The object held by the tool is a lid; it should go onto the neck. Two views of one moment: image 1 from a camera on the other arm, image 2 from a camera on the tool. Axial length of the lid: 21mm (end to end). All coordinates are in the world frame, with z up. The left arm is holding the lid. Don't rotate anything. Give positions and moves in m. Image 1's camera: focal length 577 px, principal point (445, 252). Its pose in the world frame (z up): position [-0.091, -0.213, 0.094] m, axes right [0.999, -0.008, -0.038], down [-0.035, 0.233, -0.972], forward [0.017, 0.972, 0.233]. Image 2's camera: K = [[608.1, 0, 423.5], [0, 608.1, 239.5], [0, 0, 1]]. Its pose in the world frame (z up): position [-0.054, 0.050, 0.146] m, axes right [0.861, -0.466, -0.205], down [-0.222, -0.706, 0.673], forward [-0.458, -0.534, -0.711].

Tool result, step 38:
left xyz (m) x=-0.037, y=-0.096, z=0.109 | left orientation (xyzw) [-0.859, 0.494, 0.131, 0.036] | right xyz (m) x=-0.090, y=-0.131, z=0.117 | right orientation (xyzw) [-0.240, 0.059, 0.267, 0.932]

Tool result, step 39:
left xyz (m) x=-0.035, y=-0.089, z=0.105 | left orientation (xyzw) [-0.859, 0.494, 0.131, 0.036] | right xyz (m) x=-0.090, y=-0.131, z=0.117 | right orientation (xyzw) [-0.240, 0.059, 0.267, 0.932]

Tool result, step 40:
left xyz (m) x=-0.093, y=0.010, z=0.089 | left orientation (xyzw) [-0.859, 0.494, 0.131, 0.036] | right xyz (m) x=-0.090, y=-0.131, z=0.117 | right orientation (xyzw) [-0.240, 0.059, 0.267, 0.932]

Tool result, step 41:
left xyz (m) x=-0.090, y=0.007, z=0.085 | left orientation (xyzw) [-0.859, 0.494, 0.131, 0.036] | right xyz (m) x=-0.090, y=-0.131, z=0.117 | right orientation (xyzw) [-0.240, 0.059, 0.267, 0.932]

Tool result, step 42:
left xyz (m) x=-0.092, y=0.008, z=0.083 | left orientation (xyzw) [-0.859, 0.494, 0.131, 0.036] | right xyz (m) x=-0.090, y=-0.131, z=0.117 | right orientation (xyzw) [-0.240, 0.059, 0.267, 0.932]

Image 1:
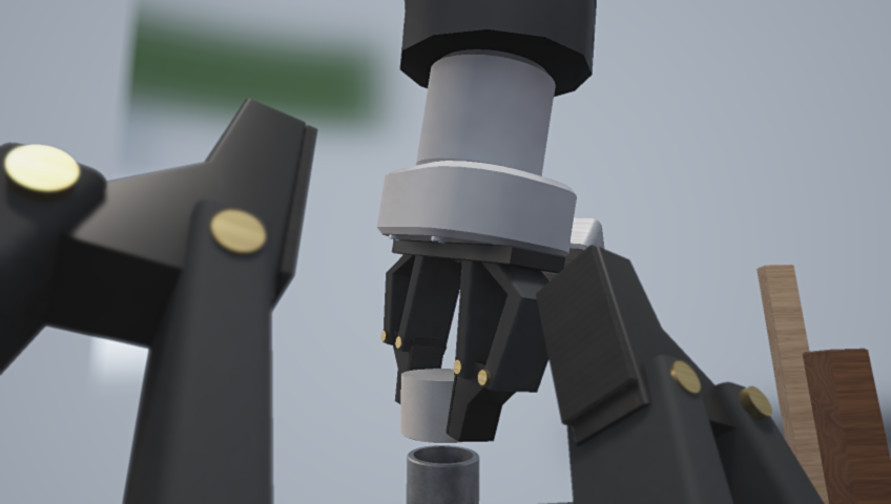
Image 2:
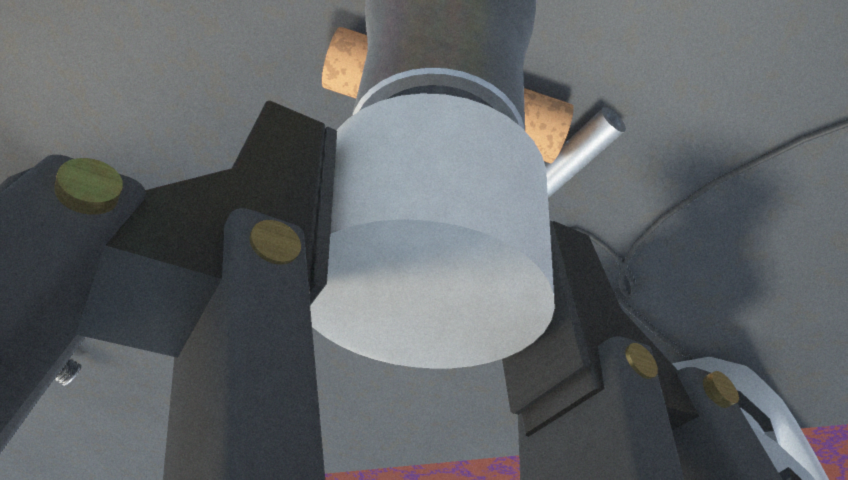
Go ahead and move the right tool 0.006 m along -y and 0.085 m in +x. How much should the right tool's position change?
x=0.085, y=-0.006, z=0.000
